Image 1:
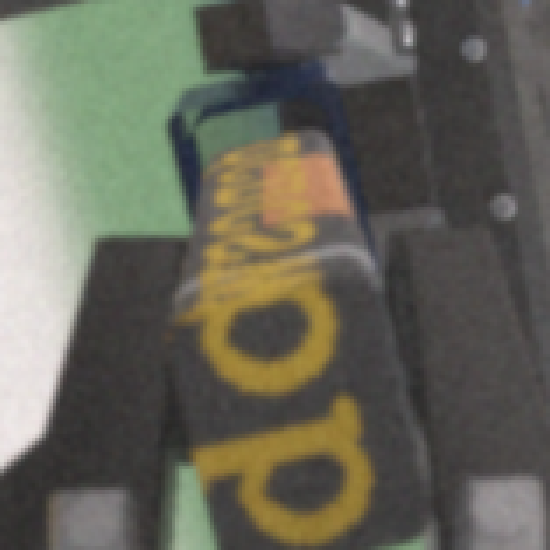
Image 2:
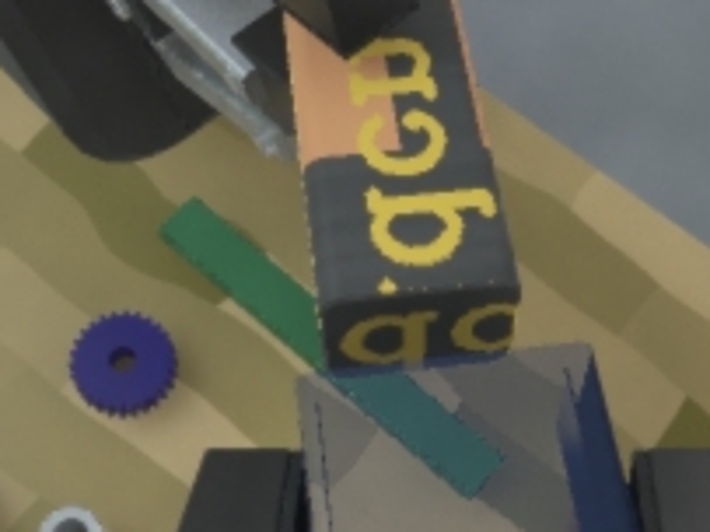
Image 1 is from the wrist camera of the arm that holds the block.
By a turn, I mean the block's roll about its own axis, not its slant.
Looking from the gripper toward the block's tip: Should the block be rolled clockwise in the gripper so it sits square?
yes
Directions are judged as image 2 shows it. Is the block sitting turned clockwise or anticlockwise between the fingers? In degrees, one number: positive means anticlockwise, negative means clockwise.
-12
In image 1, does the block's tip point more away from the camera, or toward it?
away
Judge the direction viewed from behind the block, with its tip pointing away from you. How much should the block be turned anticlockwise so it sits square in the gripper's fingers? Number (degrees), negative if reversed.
-12
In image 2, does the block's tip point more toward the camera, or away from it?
toward
